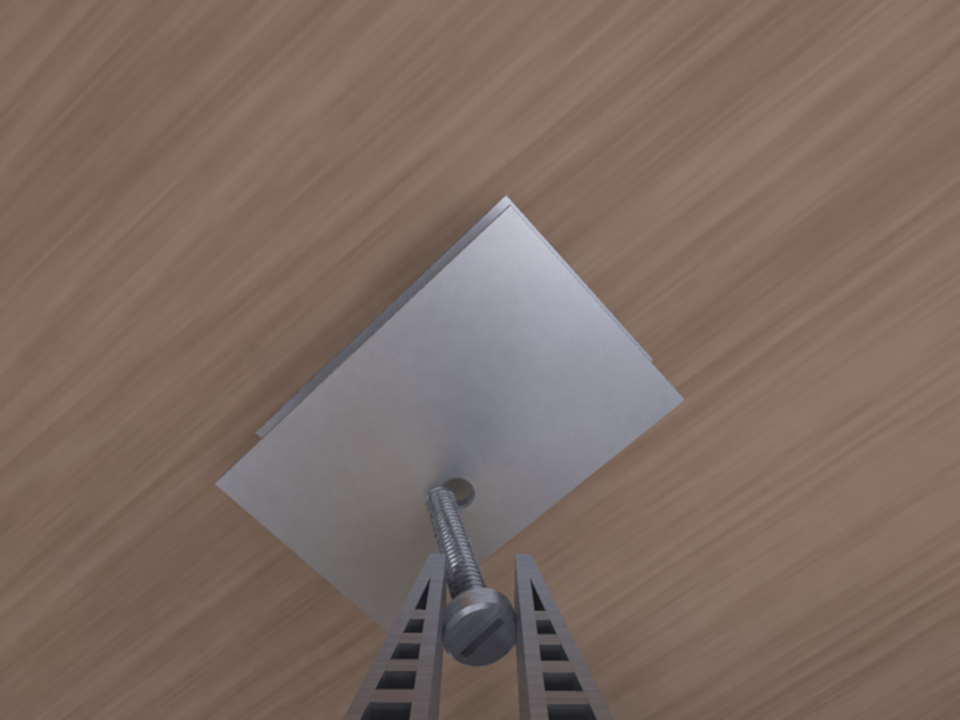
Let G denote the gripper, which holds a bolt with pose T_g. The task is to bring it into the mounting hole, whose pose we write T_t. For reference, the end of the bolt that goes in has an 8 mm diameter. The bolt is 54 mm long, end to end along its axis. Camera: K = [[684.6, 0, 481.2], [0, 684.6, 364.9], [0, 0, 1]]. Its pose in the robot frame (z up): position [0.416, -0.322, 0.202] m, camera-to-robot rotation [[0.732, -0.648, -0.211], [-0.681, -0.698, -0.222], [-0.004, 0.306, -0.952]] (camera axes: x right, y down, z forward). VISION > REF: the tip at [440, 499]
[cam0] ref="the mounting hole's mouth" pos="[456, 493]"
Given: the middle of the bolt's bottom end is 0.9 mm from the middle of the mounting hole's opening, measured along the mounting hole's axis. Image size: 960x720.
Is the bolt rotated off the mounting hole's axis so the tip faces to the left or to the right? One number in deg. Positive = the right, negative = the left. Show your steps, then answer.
Tip at [440, 499]
50 mm back along its center line: [478, 624]
If it were straight, that would be at [424, 624]
The difference has a component of 53.9 px to the right
At about 5.05 px/mm, that's 53.9 / 5.05 = 10.7 mm
Its rear end leans asin(10.7 / 50) = 12° that way, so its tip points to the left
Final answer: -12
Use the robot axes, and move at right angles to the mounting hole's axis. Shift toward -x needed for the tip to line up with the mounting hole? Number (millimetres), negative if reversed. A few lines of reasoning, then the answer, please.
Move to the right ≈ 4.3 mm, along [0.66, -0.75, 0.00]
Move further from the camera ≈ -1.6 mm, along [-0.75, -0.66, 0.00]
x: 4.3 × 0.66 + -1.6 × -0.75 = 4.0 mm
Final answer: -4.0
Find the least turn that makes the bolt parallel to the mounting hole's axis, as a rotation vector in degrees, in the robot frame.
[-9, -8, 0]
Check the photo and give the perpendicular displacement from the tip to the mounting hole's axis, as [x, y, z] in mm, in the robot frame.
[4.0, -2.2, 0.0]
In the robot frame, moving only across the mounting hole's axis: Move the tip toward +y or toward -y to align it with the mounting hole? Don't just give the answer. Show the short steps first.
Move to the right ≈ 4.3 mm, along [0.66, -0.75, 0.00]
Move further from the camera ≈ -1.6 mm, along [-0.75, -0.66, 0.00]
y: 4.3 × -0.75 + -1.6 × -0.66 = -2.2 mm
Final answer: -y
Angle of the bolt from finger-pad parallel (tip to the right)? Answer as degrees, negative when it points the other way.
-12
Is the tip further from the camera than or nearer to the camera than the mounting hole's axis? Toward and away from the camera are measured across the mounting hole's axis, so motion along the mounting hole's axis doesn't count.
further
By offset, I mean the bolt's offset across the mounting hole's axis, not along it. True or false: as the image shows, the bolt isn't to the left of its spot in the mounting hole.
False
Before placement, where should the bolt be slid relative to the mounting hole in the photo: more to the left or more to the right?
It should be slid more to the right.
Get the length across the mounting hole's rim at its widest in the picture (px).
31 px
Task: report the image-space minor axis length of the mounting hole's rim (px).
28 px
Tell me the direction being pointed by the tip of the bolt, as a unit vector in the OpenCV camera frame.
[-0.21, -0.32, 0.92]
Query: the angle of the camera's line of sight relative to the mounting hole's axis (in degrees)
29 deg
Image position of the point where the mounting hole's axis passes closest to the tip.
[456, 495]
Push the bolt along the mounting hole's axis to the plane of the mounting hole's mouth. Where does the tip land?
[440, 497]
